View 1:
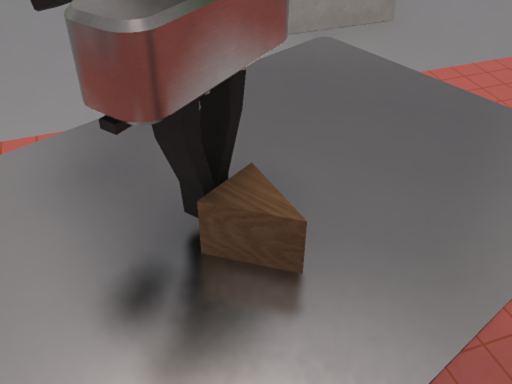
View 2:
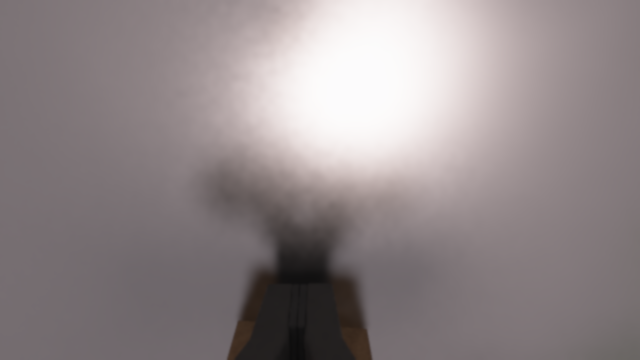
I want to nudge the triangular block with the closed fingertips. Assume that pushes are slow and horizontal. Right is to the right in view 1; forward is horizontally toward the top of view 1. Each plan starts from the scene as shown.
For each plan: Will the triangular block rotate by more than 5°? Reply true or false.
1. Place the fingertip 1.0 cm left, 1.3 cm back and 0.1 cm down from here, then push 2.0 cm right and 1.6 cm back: true
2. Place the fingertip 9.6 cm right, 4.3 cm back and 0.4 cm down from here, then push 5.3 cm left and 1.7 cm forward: true
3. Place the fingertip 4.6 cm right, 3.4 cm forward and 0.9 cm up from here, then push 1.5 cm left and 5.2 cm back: true
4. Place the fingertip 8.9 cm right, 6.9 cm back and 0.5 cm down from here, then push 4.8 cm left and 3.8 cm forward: false
